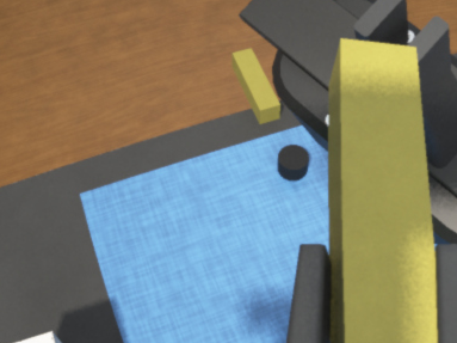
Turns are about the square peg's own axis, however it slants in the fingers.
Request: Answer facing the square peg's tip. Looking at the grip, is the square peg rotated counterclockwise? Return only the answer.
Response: Yes
